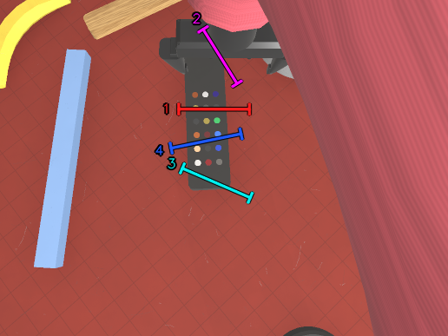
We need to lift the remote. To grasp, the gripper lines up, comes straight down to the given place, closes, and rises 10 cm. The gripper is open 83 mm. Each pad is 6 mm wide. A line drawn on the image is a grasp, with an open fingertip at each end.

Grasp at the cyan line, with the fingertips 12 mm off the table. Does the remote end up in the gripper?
No.
